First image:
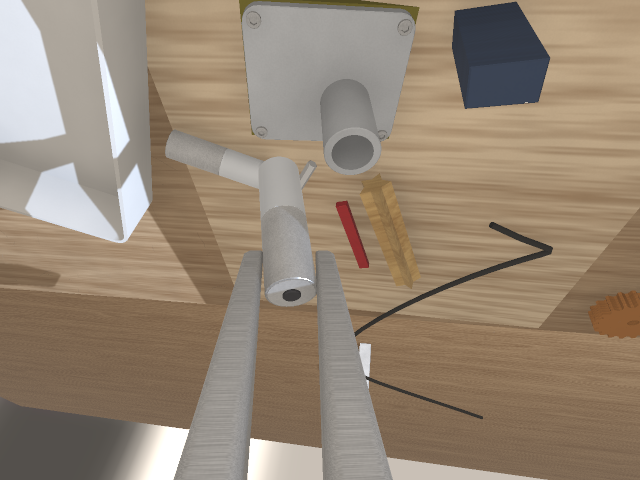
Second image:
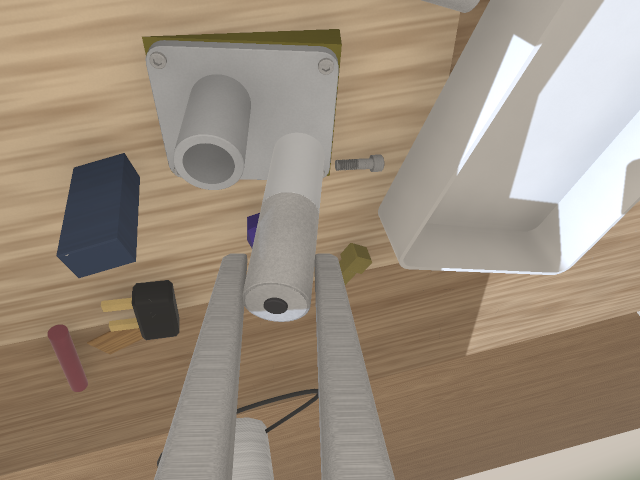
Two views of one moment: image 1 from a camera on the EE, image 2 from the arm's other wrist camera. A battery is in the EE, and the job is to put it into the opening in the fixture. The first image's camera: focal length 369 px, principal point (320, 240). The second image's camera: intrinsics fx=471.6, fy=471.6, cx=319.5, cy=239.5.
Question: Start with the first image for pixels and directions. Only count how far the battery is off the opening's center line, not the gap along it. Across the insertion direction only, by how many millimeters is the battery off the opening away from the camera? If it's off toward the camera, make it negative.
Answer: +5.9 mm

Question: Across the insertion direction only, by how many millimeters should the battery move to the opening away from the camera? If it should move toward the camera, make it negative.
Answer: -5.9 mm

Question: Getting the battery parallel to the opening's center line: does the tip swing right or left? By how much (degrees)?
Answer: right, 6 deg

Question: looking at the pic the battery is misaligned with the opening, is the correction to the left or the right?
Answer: to the right

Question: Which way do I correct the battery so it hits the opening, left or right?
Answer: right
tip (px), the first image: (278, 172)
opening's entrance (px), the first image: (352, 153)
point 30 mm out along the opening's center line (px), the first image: (359, 199)
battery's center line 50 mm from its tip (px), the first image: (287, 259)
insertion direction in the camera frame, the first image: [-0.04, -0.77, 0.64]
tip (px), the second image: (299, 153)
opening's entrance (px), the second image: (208, 164)
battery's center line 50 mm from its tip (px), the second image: (282, 260)
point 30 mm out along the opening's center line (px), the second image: (197, 221)
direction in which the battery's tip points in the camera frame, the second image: [0.06, -0.74, 0.67]
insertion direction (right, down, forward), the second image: [-0.04, -0.74, 0.68]
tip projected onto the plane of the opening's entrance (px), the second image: (299, 147)
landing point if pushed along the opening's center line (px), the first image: (278, 167)

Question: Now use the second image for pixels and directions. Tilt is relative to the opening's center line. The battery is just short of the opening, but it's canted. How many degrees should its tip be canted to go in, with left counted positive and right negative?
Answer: +6°

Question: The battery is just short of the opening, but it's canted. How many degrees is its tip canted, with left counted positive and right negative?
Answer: -6°
